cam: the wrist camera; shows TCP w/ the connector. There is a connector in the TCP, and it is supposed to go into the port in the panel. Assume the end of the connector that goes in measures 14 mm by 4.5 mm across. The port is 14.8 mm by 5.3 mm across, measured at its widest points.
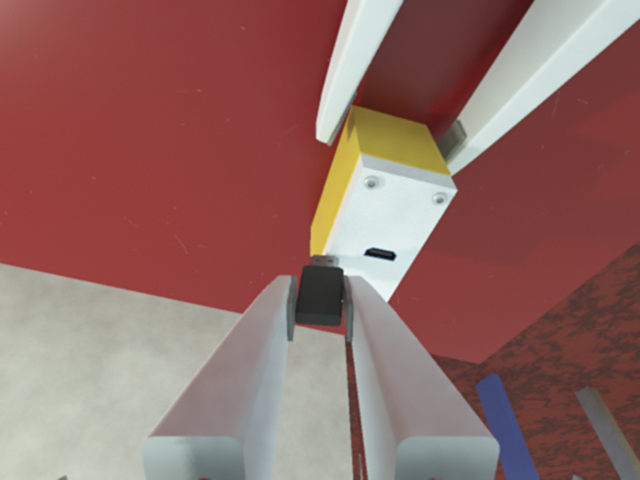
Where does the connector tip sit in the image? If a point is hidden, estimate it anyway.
(324, 258)
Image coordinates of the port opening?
(381, 253)
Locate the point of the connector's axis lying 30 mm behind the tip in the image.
(319, 306)
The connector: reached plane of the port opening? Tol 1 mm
yes
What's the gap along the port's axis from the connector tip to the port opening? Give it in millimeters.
0.7 mm
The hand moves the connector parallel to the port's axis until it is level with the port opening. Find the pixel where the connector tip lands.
(324, 257)
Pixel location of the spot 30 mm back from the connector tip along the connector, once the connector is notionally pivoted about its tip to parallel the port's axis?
(325, 308)
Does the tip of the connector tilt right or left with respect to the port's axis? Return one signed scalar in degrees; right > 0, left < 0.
+5
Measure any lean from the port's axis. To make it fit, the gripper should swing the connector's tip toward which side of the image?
Left
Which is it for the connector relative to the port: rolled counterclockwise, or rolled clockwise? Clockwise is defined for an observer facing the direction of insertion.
counterclockwise
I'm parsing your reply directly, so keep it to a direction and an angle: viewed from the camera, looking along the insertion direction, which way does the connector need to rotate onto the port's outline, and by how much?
clockwise 15°
